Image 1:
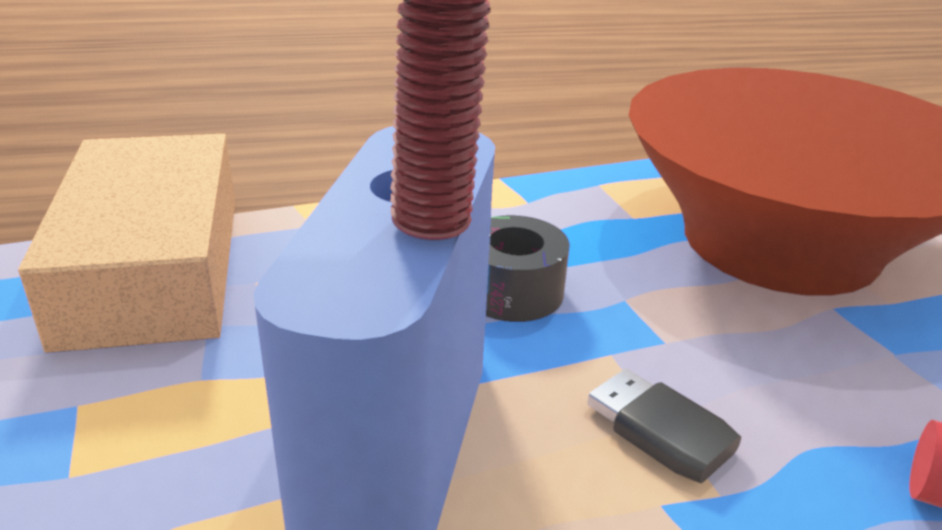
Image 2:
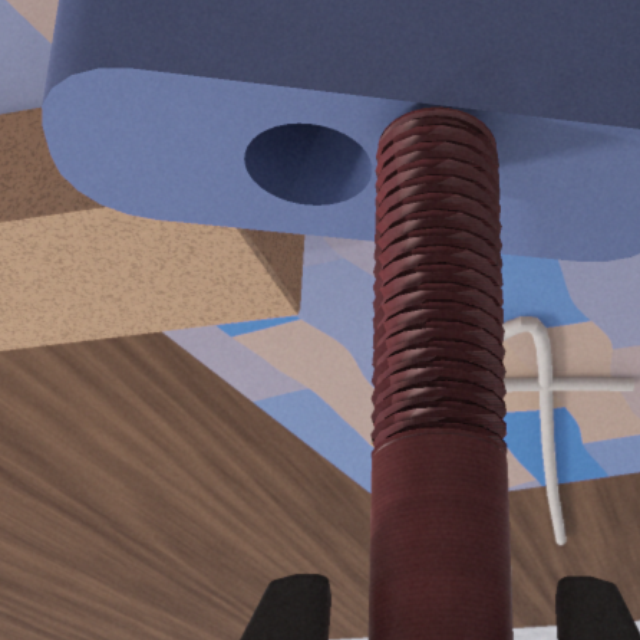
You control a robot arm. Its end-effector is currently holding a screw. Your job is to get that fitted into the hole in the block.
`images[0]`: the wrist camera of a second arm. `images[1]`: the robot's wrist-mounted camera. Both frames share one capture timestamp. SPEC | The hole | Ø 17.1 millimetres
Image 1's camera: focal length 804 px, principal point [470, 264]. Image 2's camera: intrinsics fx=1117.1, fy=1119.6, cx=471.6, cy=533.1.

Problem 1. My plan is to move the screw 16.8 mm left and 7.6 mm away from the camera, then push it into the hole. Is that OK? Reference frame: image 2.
No. Tilt the screw's back end 3° away from the camera, pivoting on its tip. Then make that move, and push it straight in.
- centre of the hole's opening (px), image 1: [409, 185]
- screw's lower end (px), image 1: [430, 220]
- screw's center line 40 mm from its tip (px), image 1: [443, 14]
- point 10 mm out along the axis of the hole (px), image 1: [409, 142]
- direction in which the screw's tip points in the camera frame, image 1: [-0.08, 0.83, 0.55]
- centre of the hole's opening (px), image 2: [308, 166]
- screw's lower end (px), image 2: [437, 148]
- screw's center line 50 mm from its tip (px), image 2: [439, 503]
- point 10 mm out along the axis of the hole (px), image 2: [305, 229]
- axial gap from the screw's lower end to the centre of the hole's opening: 1.6 mm
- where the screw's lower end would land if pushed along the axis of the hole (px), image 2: [437, 138]
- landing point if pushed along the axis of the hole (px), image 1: [430, 227]
